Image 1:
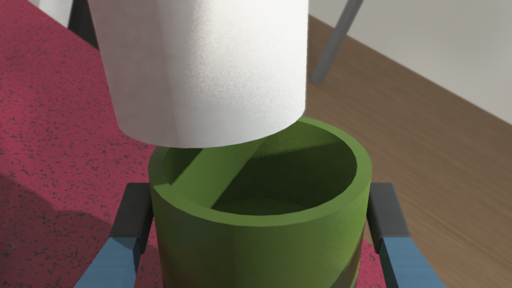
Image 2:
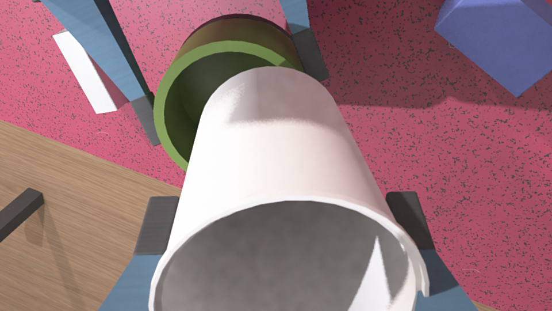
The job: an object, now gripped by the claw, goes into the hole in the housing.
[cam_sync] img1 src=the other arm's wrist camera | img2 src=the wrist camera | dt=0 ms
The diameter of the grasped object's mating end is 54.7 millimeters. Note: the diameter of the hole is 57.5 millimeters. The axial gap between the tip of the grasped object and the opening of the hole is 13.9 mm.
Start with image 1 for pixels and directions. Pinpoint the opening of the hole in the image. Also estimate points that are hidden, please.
(259, 157)
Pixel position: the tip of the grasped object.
(212, 107)
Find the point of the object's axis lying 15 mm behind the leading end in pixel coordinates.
(207, 57)
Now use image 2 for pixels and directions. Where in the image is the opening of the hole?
(234, 120)
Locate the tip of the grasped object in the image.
(271, 134)
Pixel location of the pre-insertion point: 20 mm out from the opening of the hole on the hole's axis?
(230, 142)
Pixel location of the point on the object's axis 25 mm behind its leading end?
(275, 168)
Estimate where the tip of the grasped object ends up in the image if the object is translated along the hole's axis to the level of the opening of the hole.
(271, 119)
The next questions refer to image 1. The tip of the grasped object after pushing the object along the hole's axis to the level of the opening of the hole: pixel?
(214, 148)
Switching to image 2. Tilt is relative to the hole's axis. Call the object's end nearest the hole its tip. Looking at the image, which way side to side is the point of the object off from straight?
Left
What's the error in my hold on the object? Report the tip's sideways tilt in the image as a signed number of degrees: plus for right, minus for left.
-4°
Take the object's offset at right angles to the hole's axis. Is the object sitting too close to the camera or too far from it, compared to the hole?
Too close
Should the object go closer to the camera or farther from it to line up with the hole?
Farther
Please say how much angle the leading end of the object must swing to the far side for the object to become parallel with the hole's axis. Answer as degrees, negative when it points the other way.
1
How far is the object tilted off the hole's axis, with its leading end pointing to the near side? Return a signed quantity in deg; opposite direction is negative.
1
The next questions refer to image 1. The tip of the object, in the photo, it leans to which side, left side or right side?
right
